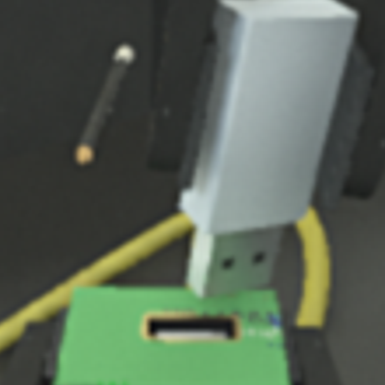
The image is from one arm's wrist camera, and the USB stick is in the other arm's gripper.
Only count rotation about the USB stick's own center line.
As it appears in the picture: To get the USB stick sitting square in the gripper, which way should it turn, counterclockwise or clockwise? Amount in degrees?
clockwise, 29°
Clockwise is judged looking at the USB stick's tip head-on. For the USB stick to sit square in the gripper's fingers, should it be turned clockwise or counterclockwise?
counterclockwise
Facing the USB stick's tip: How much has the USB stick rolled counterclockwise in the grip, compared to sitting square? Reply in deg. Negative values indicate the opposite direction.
-29
